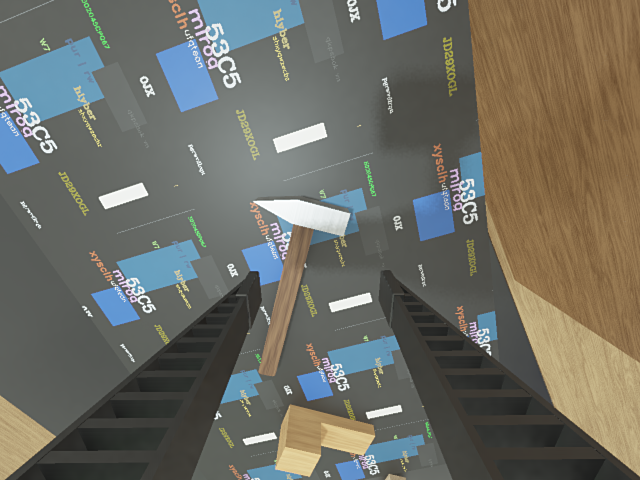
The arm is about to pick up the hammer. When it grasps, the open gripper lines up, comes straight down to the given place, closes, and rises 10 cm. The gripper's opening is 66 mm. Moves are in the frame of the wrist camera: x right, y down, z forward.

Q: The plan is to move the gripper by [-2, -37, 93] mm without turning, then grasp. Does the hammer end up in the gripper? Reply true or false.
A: true

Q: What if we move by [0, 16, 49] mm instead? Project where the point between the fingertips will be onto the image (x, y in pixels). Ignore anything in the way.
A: [320, 295]

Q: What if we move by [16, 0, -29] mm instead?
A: [355, 297]

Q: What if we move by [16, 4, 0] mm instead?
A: [348, 293]

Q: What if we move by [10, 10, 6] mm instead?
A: [336, 301]
